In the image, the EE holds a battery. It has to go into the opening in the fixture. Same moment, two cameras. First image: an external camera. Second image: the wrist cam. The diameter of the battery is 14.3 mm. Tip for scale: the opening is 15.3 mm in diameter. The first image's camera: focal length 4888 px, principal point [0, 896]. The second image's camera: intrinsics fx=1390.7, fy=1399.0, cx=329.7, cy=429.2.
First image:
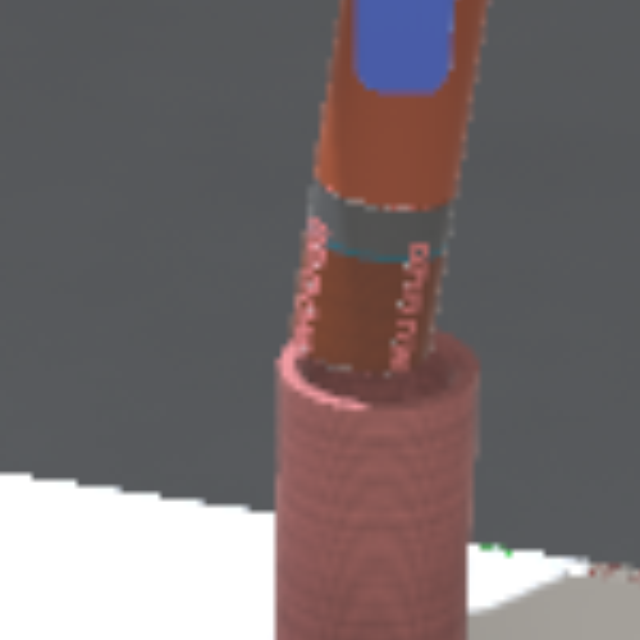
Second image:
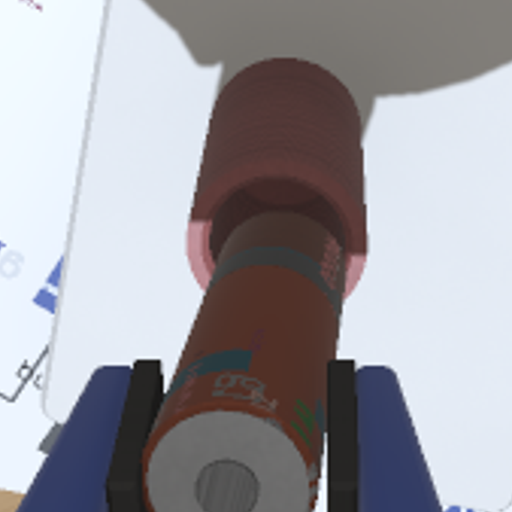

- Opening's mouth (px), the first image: [379, 364]
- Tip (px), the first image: [359, 346]
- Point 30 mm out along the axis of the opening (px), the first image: [388, 91]
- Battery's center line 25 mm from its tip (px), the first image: [396, 115]
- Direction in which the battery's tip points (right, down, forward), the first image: [-0.11, 0.86, 0.51]
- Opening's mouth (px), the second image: [277, 246]
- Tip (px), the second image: [282, 272]
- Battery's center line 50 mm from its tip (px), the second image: [228, 485]
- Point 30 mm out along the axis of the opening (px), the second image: [266, 384]
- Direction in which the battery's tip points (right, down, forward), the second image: [0.05, -0.44, 0.90]
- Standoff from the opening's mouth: 2.3 mm
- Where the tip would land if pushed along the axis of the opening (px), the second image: [283, 263]
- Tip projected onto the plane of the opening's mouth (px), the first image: [358, 367]

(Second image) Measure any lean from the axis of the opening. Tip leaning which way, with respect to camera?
Away from the camera.

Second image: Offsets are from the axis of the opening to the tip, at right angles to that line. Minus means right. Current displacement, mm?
-0.8 mm

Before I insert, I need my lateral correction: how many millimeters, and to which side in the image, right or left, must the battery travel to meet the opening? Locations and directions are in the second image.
0.8 mm, left

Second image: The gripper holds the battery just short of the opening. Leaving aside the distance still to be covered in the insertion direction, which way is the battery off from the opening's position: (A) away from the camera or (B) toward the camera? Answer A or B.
A

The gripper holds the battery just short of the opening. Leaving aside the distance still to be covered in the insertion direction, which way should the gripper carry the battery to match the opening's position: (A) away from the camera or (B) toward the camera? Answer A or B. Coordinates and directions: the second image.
B
